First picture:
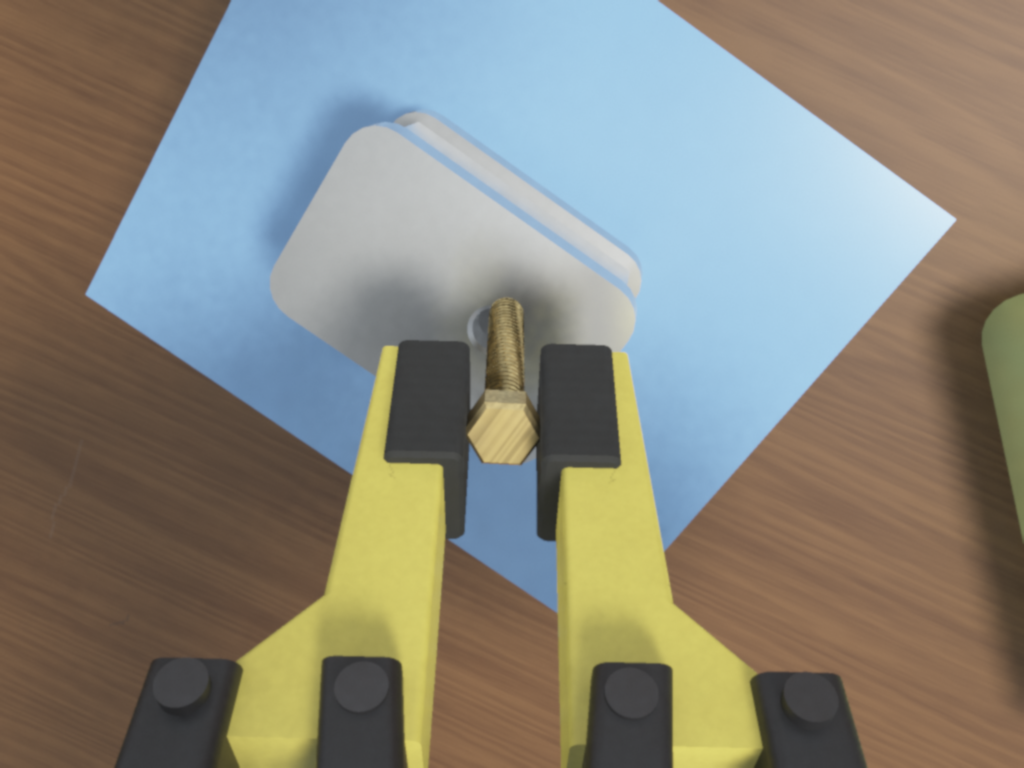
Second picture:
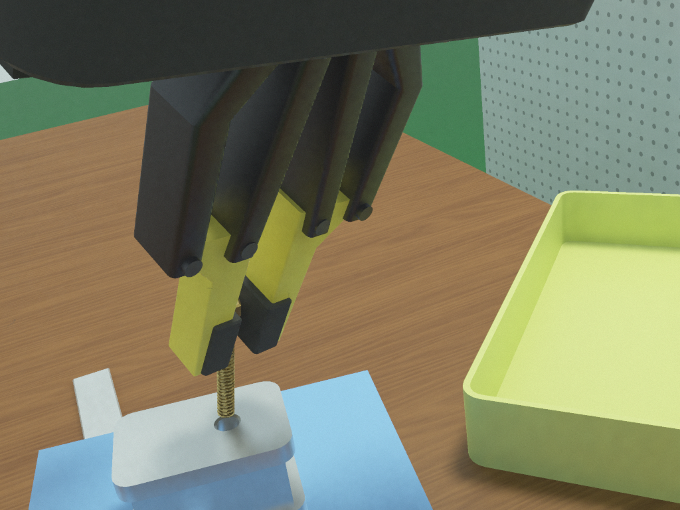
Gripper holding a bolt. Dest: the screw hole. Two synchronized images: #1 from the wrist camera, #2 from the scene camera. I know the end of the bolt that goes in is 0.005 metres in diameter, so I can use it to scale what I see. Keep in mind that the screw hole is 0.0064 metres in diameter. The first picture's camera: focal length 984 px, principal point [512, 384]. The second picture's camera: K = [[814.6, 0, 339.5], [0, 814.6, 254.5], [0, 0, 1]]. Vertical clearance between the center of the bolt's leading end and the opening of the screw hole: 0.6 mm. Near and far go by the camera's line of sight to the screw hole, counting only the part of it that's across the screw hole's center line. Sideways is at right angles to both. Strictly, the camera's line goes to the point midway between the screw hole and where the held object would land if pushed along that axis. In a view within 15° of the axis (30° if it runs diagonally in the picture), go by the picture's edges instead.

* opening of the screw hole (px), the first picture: [493, 330]
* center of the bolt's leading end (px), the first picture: [506, 312]
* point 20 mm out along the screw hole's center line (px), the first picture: [465, 376]
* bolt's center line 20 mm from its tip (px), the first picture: [504, 374]
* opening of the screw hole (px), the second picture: [227, 422]
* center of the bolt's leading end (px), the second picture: [225, 413]
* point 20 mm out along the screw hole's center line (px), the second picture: [212, 362]
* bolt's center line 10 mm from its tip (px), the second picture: [225, 383]
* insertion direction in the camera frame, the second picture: [0.13, 0.89, 0.44]
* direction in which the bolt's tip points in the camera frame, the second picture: [-0.05, 0.91, 0.41]
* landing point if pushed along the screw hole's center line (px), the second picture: [226, 414]
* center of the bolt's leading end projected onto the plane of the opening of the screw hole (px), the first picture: [507, 311]

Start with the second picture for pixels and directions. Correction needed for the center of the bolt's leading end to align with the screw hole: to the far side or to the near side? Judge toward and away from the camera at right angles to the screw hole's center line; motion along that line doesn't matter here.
near side

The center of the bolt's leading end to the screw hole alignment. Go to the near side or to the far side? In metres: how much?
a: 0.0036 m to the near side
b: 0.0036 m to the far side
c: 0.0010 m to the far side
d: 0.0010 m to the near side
a
